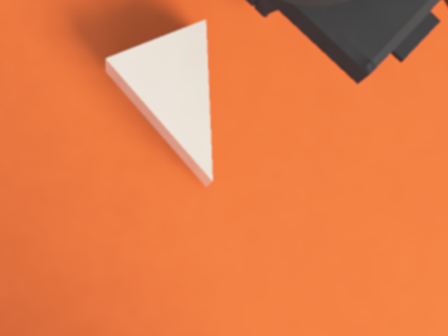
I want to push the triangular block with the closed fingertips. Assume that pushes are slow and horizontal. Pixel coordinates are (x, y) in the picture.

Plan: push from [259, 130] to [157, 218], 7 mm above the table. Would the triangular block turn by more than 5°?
Yes
